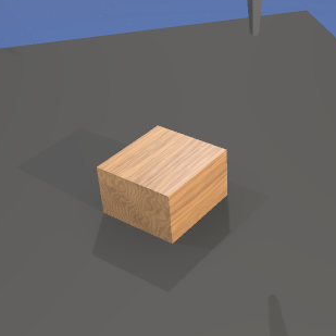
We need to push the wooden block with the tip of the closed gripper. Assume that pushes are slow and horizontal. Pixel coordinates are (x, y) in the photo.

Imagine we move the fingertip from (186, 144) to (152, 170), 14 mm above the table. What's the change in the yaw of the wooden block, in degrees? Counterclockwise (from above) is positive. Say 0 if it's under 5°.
21
